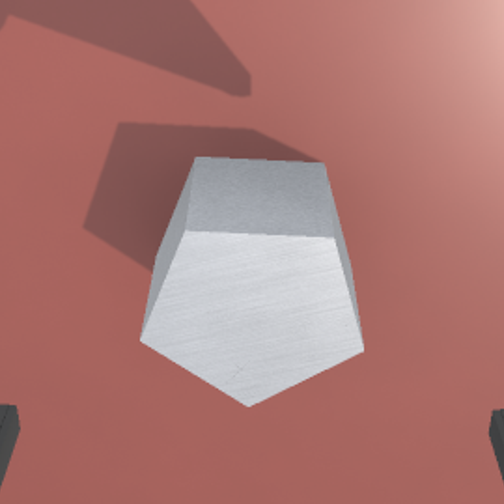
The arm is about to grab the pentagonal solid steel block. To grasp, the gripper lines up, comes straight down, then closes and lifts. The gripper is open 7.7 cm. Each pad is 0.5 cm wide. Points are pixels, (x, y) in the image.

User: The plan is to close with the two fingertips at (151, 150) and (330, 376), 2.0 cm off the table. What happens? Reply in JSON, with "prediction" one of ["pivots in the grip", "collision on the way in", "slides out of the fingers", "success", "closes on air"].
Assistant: {"prediction": "success"}
